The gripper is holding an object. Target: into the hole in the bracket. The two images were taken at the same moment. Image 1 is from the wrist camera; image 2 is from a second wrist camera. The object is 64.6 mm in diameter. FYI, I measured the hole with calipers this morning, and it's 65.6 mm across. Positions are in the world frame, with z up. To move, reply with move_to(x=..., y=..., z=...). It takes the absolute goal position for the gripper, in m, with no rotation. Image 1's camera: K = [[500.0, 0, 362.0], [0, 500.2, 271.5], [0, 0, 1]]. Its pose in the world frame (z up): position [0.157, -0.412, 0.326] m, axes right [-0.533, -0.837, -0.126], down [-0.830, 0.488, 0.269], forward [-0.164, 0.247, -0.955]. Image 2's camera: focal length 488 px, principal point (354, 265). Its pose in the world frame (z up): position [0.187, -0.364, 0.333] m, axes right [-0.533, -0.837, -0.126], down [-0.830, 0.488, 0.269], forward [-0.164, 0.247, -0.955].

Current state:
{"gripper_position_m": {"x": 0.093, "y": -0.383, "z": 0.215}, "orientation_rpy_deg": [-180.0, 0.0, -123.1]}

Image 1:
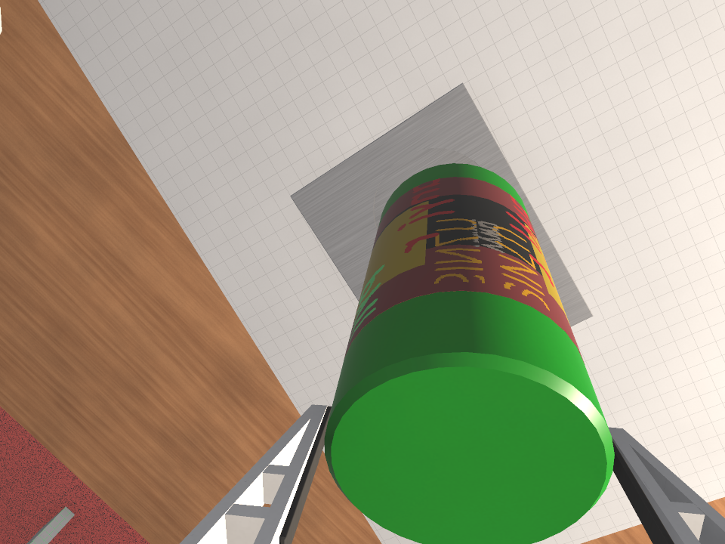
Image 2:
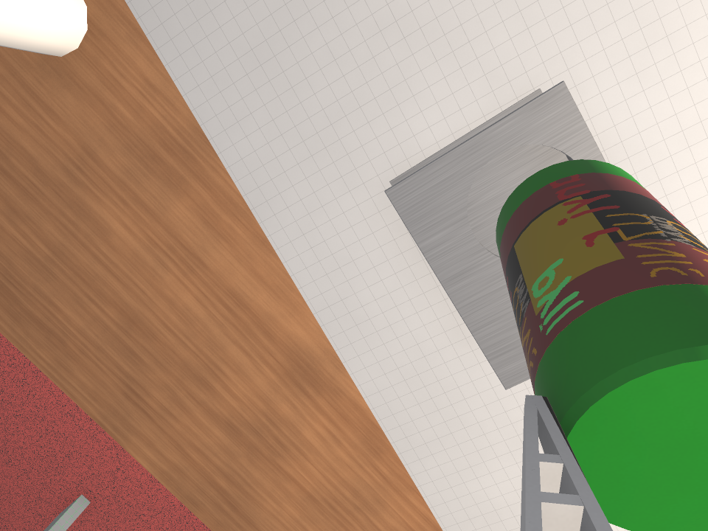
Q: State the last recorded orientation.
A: [-180.0, 0.0, -123.1]
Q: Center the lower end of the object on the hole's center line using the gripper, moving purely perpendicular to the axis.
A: move_to(x=0.099, y=-0.378, z=0.215)
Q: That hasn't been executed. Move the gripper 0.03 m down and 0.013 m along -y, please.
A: move_to(x=0.093, y=-0.396, z=0.185)
